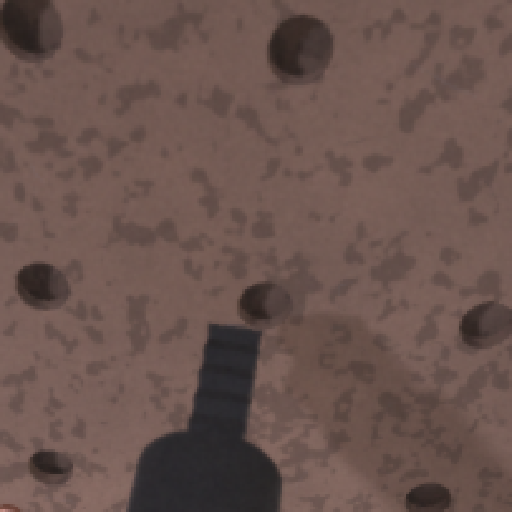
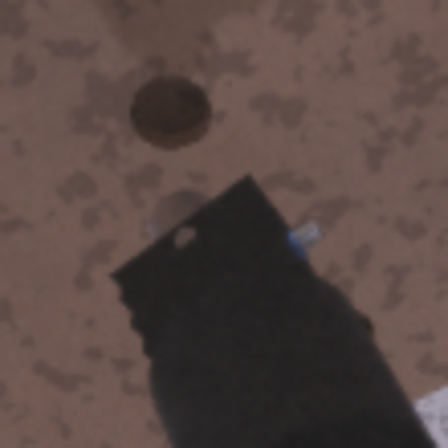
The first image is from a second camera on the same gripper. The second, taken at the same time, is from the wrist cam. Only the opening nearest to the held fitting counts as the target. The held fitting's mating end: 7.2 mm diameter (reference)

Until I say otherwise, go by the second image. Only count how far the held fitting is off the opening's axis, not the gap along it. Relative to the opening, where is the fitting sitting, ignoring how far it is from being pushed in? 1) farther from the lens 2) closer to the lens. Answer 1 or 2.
1

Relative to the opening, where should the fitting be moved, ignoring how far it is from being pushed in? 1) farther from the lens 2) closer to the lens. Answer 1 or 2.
2

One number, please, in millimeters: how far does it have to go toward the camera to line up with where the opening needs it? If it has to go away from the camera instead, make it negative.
+4.6 mm

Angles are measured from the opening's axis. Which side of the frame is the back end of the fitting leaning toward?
Right

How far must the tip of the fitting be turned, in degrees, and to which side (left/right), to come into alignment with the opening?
13 degrees, right
